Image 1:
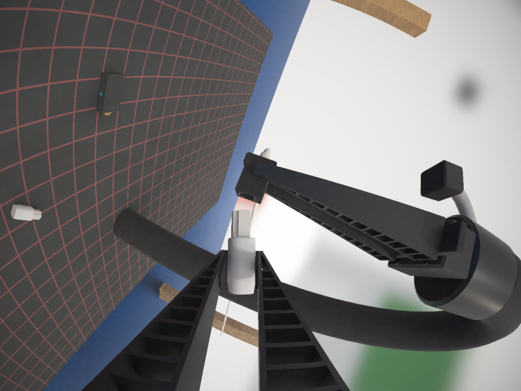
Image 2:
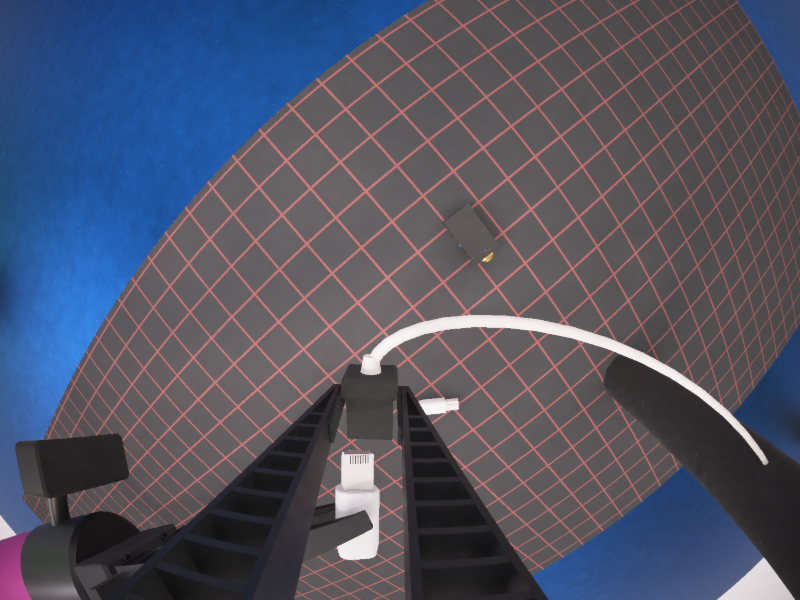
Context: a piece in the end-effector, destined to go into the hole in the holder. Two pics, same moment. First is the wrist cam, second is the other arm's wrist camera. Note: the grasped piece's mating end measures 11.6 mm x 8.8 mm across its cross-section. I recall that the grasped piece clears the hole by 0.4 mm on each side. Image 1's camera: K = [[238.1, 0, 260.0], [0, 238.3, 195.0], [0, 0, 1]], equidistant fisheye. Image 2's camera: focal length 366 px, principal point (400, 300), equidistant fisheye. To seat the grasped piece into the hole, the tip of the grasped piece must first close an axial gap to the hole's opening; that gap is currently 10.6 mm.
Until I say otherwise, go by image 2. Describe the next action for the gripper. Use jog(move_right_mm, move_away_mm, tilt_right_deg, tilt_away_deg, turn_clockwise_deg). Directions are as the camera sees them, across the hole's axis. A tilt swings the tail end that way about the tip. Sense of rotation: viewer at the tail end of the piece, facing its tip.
jog(5.4, -0.1, 2, 20, -18)
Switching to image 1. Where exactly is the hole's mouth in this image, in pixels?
(248, 196)
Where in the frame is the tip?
(242, 211)
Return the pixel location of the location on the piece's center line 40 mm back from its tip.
(240, 282)
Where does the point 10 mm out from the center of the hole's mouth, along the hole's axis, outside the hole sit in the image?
(242, 212)
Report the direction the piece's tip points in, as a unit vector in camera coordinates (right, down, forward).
[0.01, -0.97, 0.25]
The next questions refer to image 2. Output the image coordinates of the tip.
(357, 452)
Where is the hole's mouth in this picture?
(371, 429)
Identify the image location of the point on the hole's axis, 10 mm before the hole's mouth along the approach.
(371, 451)
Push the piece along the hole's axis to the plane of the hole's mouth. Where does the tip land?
(357, 429)
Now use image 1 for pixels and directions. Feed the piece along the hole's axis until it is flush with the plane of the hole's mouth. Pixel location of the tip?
(248, 194)
